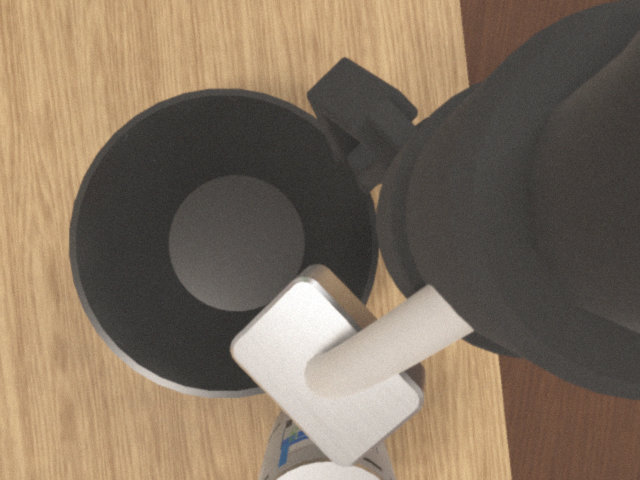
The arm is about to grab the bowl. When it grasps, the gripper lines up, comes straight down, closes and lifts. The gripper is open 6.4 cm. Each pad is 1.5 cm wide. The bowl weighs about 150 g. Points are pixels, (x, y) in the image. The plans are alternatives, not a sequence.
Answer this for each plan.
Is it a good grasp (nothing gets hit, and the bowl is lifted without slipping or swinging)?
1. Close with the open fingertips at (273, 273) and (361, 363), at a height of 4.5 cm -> No
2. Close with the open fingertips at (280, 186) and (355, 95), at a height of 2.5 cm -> No
